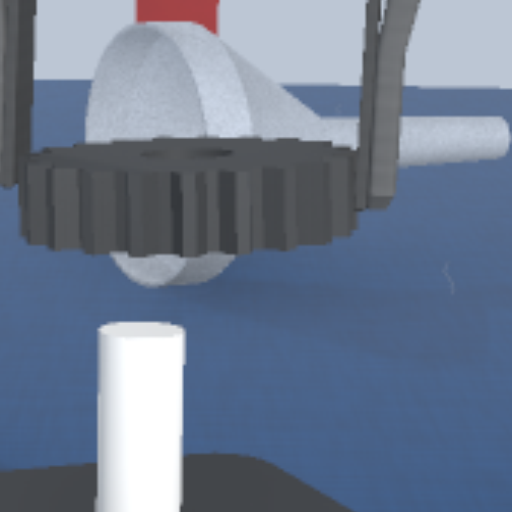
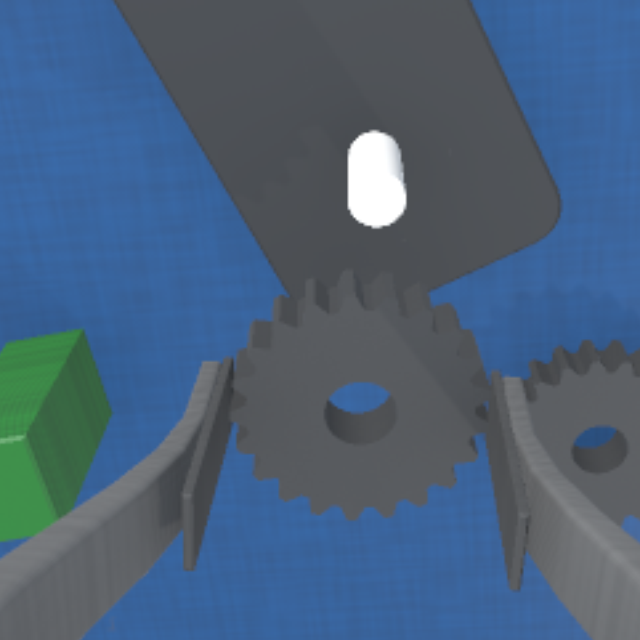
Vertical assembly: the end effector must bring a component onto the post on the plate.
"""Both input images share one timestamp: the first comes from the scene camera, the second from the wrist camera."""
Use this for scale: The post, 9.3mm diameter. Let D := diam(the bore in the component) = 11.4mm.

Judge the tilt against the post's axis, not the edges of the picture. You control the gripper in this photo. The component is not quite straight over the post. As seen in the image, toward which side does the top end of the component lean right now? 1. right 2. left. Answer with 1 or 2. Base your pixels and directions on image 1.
2
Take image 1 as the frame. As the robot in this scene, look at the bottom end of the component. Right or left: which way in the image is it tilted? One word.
right
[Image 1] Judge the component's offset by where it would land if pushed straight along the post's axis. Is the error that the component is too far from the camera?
Yes
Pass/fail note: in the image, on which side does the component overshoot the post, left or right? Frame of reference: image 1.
Right
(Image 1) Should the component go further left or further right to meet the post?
left
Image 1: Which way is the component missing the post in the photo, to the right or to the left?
It's missing it to the right.
